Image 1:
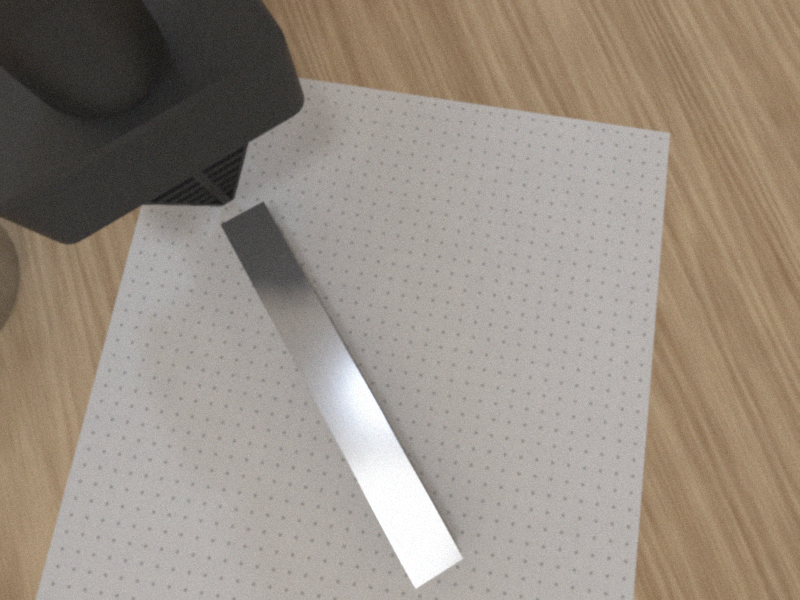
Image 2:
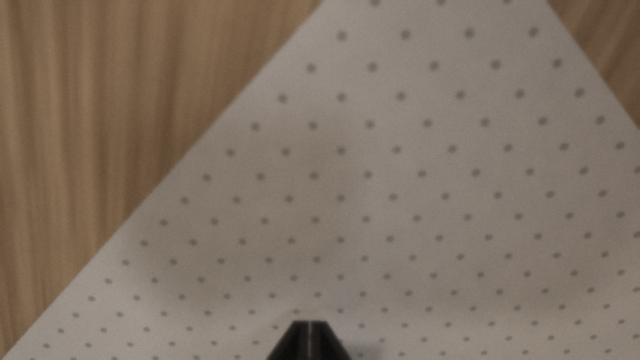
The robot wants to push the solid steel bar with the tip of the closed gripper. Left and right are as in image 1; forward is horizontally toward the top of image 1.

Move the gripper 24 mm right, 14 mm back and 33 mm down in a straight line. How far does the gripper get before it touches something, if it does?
About 13 mm
